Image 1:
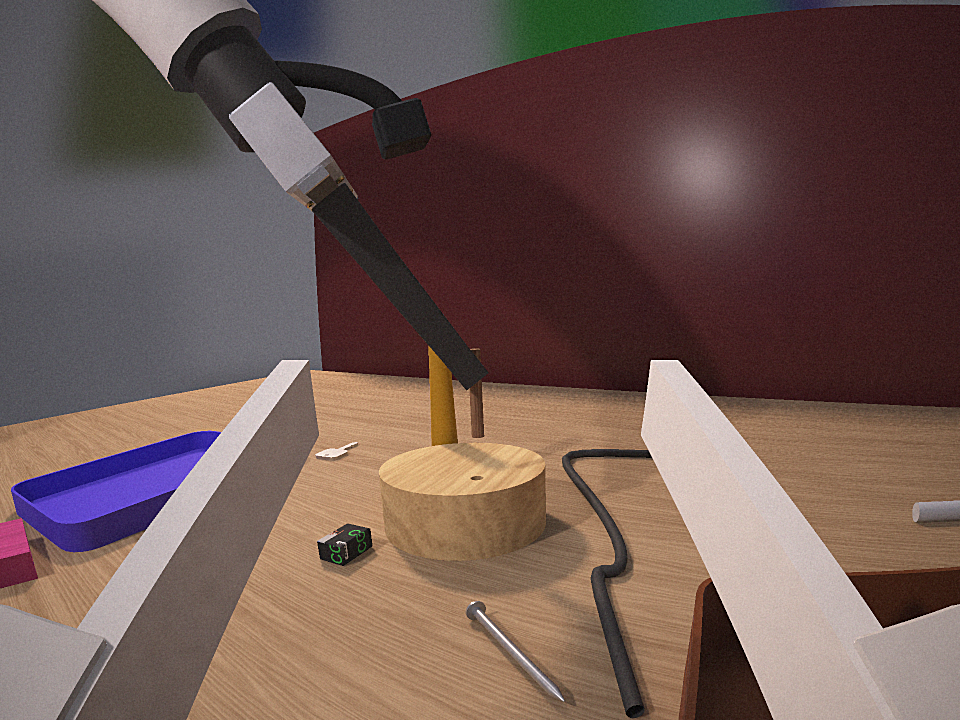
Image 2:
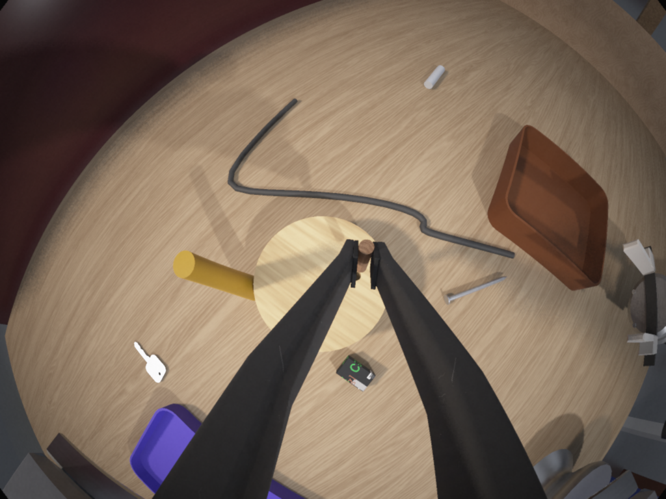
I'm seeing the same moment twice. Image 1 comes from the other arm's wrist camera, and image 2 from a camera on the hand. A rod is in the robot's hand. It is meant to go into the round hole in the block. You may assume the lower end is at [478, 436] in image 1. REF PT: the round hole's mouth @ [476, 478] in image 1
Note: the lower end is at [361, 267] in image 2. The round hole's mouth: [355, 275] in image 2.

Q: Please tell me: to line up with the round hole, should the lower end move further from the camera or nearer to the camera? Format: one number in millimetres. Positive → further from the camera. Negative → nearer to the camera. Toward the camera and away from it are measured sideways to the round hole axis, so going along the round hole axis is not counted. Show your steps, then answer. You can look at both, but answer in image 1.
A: Lower end at [478, 436], round hole at [476, 478]
Gap along the axis ≈ 24.6 mm
Pushed straight in, it lands at [480, 479]
Its miss has a component of 1.3 px nearer to the camera
Scale that way ≈ 0.6 px/mm
Offset = 1.3 / 0.6 = 2.2 mm
So: 2.2

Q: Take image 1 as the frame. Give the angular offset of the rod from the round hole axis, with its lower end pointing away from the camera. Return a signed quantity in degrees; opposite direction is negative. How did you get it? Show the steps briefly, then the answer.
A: If it were straight, the rod would be seen about 75° from end-on
It's seen about 75° from end-on
Its back end leans 75 - 75 = 0°
So: 0
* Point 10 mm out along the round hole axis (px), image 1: [476, 461]
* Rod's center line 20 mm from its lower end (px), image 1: [476, 400]
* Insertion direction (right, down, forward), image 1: [0.05, 0.99, 0.12]
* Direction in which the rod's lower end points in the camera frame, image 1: [0.05, 0.99, 0.12]
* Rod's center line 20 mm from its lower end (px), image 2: [362, 260]
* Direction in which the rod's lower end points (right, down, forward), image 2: [0.06, 0.26, 0.97]
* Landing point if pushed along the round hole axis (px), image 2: [359, 273]
